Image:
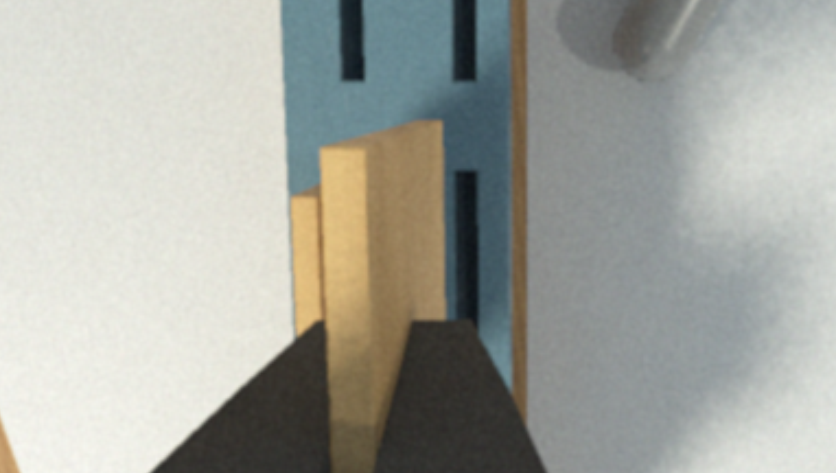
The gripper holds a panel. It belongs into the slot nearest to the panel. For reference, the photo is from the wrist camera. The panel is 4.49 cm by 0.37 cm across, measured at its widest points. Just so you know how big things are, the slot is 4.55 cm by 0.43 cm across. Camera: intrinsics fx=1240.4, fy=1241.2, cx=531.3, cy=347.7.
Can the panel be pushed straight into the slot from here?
No. Shift the panel 3.2 mm to the right and 9.8 mm toward the bottom of the picture. Then guide it straight in.
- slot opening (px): (467, 298)
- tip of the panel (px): (432, 274)
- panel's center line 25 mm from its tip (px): (416, 303)
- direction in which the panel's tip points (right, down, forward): [0.00, -0.20, 0.98]
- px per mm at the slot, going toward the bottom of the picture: 5.5
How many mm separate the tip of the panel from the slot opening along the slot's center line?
Can't tell exactly when looking along the axis: about 21 to 44 mm. A look from the side would help.
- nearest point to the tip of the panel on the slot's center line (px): (454, 339)
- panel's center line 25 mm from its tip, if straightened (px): (416, 303)
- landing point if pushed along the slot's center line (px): (448, 244)
